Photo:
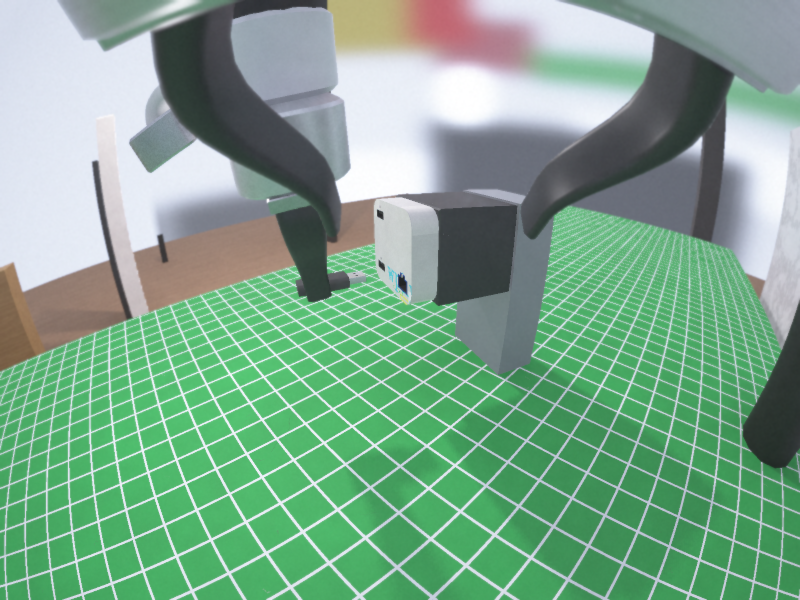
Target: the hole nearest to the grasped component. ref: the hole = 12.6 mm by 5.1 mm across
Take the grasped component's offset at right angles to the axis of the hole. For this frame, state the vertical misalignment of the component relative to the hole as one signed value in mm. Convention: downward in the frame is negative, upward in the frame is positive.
-5.3 mm
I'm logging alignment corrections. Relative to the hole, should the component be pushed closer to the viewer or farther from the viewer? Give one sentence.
It should be pushed closer to the viewer.
